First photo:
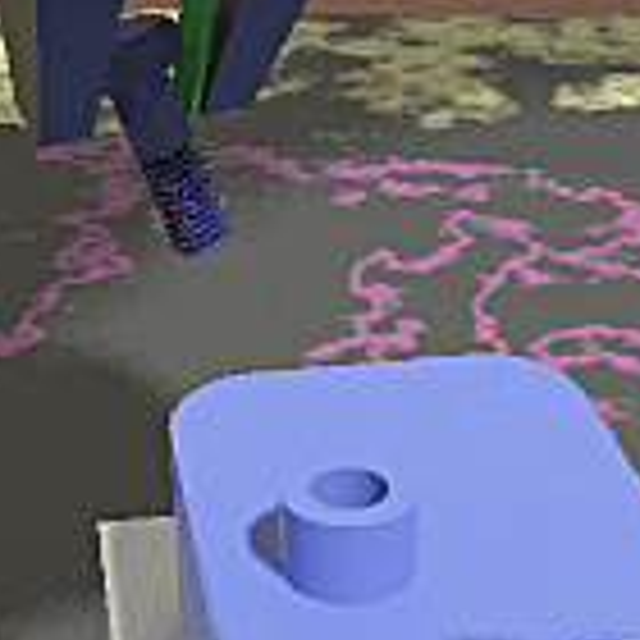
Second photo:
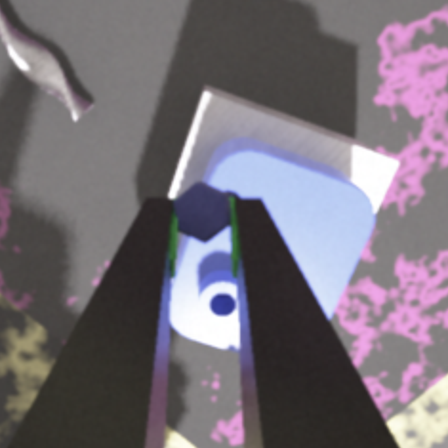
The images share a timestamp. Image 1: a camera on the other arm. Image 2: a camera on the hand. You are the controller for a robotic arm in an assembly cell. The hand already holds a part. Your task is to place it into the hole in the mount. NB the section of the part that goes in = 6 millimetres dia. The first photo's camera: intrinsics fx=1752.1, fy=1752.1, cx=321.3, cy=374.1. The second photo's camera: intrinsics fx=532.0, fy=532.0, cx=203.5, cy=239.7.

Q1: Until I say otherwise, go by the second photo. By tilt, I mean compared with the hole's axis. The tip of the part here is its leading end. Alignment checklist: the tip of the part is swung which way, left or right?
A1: right
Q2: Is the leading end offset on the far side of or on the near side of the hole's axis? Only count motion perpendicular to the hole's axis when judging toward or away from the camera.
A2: Near side
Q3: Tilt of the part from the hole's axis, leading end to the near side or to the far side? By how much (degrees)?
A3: 12° to the far side
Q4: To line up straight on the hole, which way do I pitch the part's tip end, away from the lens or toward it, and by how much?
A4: Toward the lens, 12°
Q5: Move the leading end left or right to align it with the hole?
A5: Left
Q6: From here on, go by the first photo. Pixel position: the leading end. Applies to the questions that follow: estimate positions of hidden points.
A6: (204, 243)
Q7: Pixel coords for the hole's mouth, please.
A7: (349, 488)
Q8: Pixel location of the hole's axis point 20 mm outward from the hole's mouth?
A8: (349, 275)
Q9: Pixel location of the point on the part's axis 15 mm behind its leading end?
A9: (145, 101)
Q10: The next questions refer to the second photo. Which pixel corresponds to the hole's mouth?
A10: (222, 305)
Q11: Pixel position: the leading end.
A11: (229, 203)
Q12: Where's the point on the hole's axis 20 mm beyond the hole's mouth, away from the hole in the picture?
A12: (225, 345)
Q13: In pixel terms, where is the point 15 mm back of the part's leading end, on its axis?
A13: (210, 210)
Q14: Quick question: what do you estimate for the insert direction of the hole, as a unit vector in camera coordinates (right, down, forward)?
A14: [0.00, -0.32, 0.95]
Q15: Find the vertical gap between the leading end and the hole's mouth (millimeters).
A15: 11.8
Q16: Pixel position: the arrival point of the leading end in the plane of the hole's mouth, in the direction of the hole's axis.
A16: (227, 191)
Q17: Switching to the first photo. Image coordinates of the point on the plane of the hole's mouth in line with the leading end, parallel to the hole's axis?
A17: (208, 353)
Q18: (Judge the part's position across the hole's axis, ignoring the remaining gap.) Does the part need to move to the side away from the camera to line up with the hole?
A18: No
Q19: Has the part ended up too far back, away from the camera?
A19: Yes
